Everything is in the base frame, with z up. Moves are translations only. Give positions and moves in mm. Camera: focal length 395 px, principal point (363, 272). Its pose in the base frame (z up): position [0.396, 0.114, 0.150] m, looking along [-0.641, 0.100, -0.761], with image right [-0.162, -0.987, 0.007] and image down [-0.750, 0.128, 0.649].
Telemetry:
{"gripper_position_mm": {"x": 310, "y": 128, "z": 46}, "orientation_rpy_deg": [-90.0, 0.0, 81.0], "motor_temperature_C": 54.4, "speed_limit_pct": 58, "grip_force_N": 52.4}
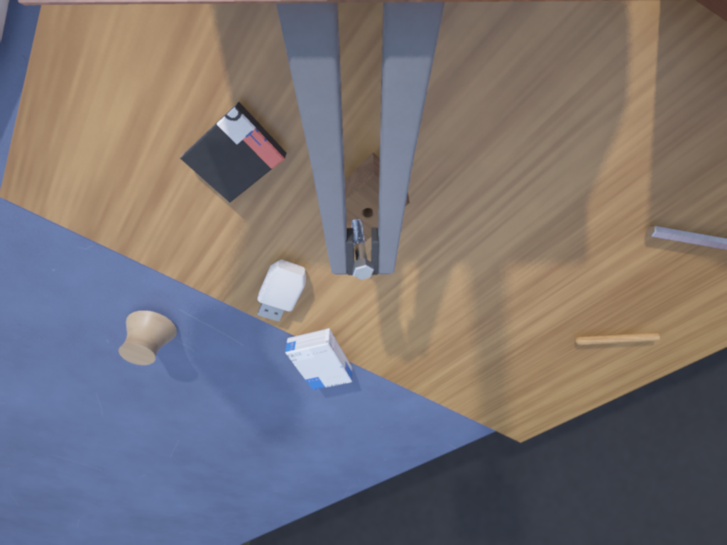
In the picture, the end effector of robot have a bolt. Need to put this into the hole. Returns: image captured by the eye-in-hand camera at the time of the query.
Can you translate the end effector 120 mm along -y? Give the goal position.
{"x": 310, "y": 8, "z": 46}
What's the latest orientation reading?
[-90.0, 0.0, 81.0]
